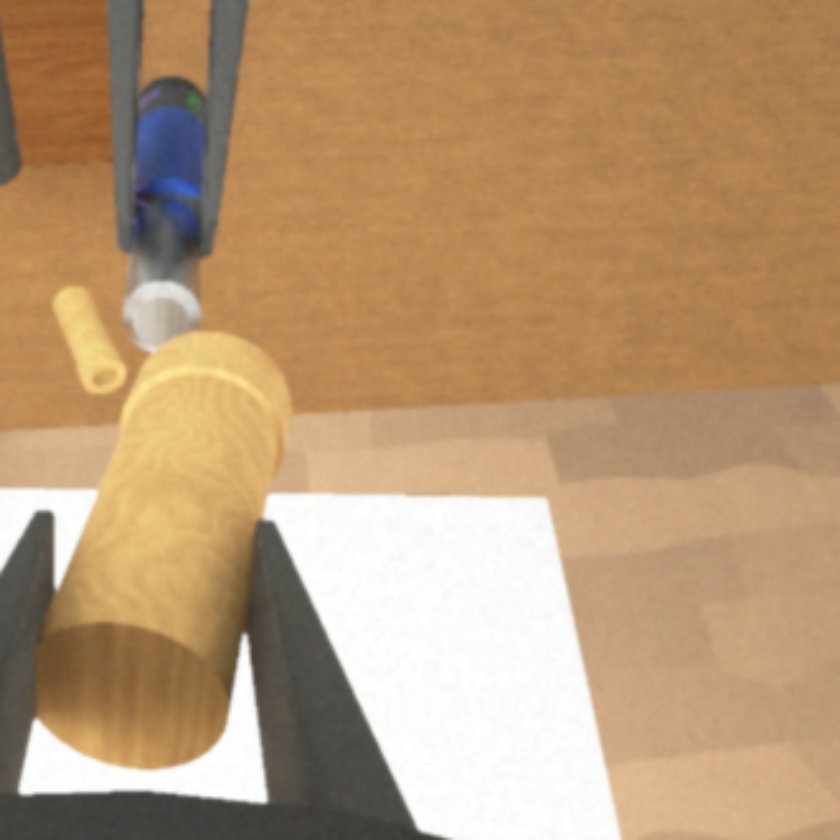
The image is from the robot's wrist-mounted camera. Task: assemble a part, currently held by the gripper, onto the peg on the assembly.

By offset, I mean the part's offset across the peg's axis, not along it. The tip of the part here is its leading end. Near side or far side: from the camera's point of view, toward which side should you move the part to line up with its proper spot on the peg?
Near side
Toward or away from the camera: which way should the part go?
Toward the camera
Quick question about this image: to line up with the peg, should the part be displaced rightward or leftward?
It should be displaced leftward.
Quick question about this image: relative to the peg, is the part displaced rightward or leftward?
It's displaced rightward.
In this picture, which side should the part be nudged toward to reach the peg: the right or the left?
It should be nudged toward the left.
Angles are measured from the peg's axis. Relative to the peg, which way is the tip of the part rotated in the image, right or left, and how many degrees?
Right, 9 degrees
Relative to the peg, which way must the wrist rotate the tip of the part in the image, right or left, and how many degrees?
Left, 9 degrees
